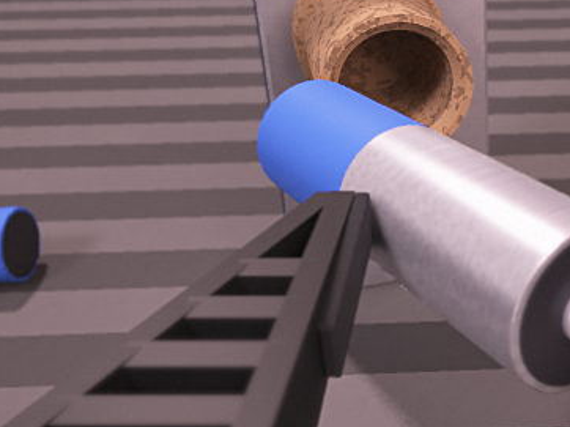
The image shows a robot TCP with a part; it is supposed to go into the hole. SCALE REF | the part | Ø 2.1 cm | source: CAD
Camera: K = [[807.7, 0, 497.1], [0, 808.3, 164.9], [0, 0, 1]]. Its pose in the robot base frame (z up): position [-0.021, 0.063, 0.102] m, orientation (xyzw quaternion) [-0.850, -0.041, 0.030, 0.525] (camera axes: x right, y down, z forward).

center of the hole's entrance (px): (398, 89)
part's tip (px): (314, 137)
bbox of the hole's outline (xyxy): [339, 32, 455, 143]
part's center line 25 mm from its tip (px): (385, 182)
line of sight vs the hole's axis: 22.9°
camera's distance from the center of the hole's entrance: 15.7 cm
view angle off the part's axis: 30.1°
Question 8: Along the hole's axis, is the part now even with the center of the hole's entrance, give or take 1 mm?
no
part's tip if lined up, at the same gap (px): (411, 112)
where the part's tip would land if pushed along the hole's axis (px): (308, 112)
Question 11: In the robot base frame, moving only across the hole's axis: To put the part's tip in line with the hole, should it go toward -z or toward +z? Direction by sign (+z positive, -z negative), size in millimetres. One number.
2
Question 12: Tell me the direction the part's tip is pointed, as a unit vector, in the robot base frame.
[-0.68, 0.73, -0.06]
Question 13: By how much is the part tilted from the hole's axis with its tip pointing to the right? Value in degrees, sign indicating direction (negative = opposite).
-20.2
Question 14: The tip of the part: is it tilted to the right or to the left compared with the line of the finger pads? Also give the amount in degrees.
36.9° left
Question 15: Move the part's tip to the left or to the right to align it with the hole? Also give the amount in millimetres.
17 mm right
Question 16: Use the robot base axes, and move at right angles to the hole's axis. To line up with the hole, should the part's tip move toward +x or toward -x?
+x
